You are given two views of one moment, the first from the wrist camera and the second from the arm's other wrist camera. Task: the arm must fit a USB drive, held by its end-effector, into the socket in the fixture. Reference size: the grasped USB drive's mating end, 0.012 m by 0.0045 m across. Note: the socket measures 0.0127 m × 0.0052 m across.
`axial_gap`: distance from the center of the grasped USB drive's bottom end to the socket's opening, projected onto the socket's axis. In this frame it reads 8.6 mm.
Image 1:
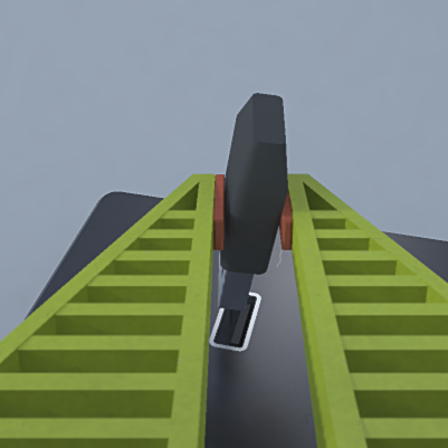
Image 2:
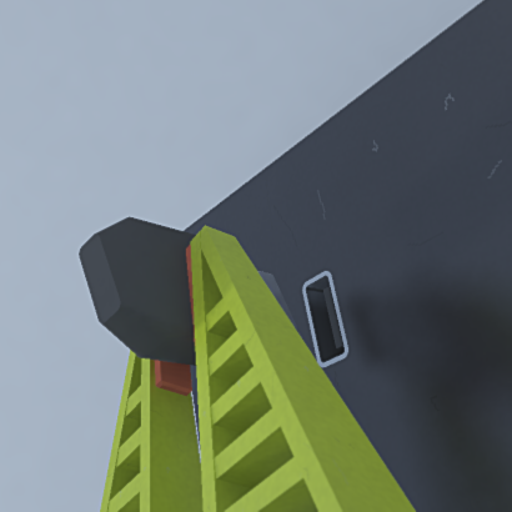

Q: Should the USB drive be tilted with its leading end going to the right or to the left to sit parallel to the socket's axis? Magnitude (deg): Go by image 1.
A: 8° right
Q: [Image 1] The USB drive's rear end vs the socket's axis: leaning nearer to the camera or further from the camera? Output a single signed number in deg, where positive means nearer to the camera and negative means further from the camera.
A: 4
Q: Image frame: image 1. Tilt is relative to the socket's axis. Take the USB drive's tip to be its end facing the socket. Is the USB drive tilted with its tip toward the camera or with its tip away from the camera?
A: It's tilted 4° with its tip away from the camera.
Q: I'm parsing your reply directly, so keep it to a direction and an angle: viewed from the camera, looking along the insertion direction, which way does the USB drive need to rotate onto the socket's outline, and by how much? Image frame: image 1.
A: clockwise 13°
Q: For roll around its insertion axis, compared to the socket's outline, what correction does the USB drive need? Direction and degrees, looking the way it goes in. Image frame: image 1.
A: Clockwise 13°
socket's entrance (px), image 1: [235, 319]
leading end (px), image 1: [231, 282]
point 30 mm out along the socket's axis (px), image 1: [238, 179]
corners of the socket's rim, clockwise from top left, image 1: [229, 291], [257, 296], [242, 348], [212, 343]
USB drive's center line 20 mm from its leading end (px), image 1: [251, 194]
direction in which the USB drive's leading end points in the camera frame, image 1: [-0.15, 0.75, 0.65]
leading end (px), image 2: [277, 314]
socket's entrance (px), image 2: [324, 318]
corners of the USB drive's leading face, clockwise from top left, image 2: [253, 290], [273, 273], [304, 341], [282, 357]
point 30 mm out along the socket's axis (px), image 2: [161, 292]
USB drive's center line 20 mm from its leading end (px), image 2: [181, 294]
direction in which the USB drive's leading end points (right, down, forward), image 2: [0.77, 0.21, 0.60]
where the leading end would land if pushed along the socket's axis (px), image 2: [321, 321]
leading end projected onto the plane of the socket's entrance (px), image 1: [231, 318]
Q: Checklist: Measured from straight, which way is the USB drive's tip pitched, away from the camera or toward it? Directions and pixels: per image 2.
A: The tip is pitched 9° away from the camera.
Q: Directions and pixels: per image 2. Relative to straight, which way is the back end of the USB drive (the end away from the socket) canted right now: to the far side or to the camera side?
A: Camera side
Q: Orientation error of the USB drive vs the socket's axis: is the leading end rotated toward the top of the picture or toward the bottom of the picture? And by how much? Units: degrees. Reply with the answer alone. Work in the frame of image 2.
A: 2° down
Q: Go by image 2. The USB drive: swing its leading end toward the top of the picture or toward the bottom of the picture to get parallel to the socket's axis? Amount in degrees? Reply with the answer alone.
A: 2° up
